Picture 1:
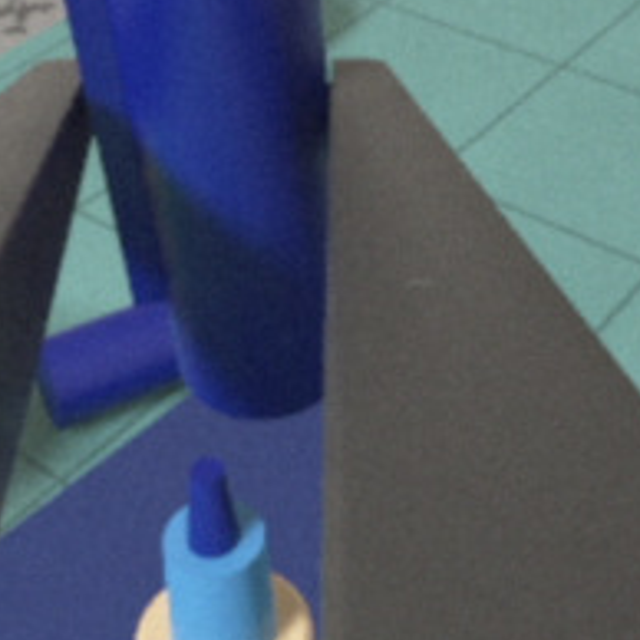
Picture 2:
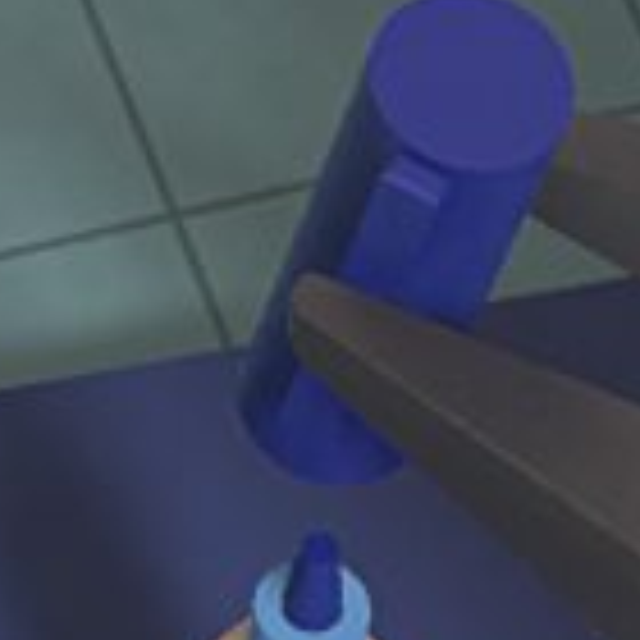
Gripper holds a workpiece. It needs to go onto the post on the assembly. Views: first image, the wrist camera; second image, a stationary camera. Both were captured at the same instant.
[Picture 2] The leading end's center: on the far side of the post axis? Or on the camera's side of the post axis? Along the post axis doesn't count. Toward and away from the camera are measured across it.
Far side

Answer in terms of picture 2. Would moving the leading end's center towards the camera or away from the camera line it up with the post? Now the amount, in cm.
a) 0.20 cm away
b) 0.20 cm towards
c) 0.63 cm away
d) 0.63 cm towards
d

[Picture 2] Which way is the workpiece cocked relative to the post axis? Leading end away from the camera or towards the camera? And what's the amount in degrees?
6 deg away

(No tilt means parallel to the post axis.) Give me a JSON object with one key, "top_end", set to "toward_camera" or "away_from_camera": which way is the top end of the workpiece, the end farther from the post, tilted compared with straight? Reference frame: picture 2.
{"top_end": "toward_camera"}

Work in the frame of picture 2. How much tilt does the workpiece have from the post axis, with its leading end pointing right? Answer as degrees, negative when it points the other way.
-8
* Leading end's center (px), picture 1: (266, 348)
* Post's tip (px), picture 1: (206, 469)
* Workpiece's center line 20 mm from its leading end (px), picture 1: (240, 175)
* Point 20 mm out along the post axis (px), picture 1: (186, 279)
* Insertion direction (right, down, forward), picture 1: [0.04, 0.88, 0.48]
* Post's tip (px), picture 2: (320, 547)
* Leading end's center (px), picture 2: (331, 401)
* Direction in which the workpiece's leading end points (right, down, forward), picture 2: [-0.12, 0.51, 0.85]
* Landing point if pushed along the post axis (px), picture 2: (321, 477)
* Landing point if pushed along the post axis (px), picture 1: (273, 438)

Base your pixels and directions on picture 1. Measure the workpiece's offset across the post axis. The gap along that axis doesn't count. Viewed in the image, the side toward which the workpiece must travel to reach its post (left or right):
Left

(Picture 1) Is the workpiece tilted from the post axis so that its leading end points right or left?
Right
